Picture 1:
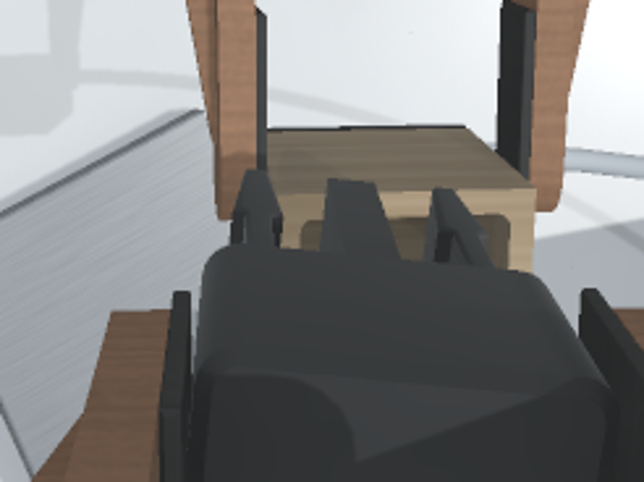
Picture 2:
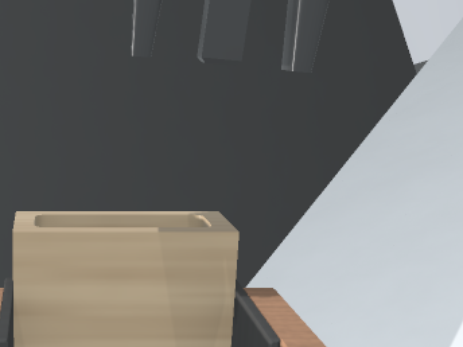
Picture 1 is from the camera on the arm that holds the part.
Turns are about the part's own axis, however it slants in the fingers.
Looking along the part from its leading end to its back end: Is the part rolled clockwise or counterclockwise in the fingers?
Counterclockwise

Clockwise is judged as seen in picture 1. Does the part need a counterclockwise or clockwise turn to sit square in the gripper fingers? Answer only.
Counterclockwise

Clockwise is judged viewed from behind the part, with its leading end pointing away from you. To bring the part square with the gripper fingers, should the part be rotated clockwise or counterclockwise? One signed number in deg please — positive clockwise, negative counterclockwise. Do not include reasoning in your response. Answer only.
-6
